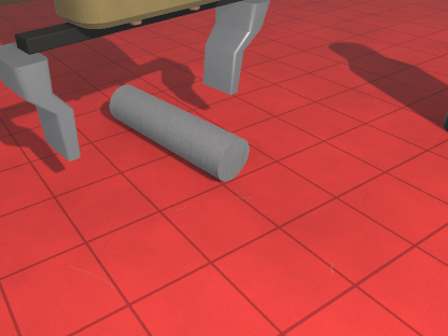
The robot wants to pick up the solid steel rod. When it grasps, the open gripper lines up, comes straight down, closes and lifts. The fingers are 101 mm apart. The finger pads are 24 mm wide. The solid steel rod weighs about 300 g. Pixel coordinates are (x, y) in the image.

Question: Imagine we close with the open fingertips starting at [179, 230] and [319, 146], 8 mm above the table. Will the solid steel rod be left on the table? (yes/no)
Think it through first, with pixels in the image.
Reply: Way in: clear.
Between the pads: nothing. They close 5 mm to the side of it.
Answer: yes
